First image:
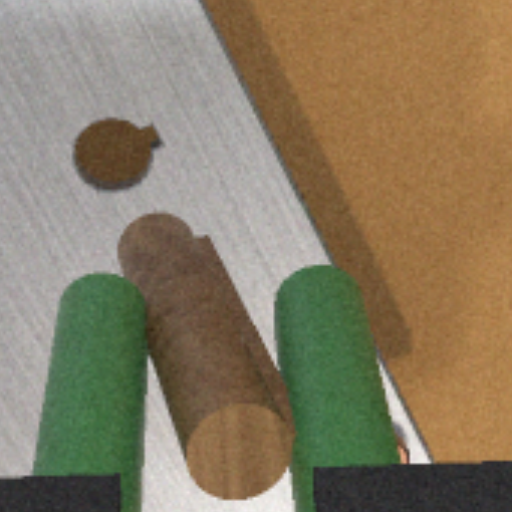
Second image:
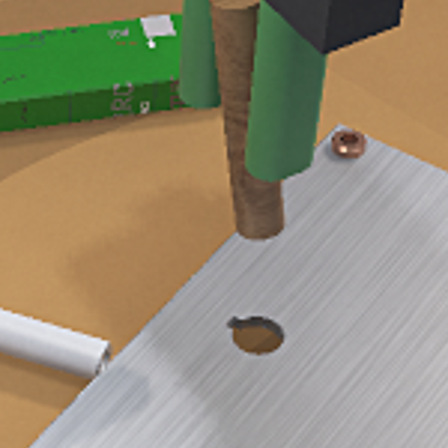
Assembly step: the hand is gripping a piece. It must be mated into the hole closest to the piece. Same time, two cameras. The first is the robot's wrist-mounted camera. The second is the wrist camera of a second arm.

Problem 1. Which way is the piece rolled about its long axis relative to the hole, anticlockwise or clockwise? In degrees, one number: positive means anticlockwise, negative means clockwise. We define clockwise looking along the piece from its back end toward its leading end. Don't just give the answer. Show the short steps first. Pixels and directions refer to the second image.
Across its leading end, its midline runs from [239, 234] to [280, 214]
Matched to the hole, that would run from [246, 238] to [273, 210]
So it's rolled about 24° clockwise
=> -24
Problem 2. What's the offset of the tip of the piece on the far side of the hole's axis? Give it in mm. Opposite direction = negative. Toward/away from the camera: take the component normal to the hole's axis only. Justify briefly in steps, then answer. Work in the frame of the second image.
The second image: leading end at [260, 224], hole at [257, 334]
The first image: leading end at [157, 250], hole at [112, 156]
Let g be the gap along the axis, d the offset away from the second image's camera, and s the offset to the right in the second image
s ≈ -1.8 mm
In the second image it looks 18.9 mm out along the axis: 0.67 g + 0.75 d = 18.9
In the first image it looks 6.0 mm across the axis (right is positive): 0.88 d - 0.47 s = 6.0
Solving: g = 21.7 mm, d = 5.9 mm
=> 5.9
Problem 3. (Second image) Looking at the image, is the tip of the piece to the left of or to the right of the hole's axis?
Left
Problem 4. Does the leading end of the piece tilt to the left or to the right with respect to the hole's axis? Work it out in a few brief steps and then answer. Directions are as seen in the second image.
Leading end at [260, 224]
30 mm back along its center line: [245, 79]
If it were straight, that would be at [275, 90]
The difference has a component of 31.1 px to the left
At about 6.3 px/mm, that's 31.1 / 6.3 = 4.9 mm
Its back end leans asin(4.9 / 30) = 9° that way, so its leading end points to the right
=> Right
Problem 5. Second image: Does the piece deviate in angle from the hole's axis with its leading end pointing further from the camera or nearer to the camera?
Nearer
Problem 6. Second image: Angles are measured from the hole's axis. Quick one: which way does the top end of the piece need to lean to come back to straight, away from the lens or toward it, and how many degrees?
Toward the lens, 5°
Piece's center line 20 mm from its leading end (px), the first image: [187, 324]
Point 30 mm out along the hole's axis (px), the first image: [98, 267]
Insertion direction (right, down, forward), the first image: [0.01, -0.43, 0.90]
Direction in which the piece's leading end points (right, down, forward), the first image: [-0.16, -0.34, 0.93]
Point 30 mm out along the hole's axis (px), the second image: [272, 215]
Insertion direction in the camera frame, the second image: [0.03, 0.63, 0.77]
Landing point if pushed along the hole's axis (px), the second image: [250, 309]
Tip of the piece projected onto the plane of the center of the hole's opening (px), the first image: [161, 171]
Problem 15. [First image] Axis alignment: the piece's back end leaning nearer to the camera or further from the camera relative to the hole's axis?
Nearer
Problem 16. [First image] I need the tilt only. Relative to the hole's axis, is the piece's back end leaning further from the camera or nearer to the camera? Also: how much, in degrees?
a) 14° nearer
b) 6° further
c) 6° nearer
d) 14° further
c
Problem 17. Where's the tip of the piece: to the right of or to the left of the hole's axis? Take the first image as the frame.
Right
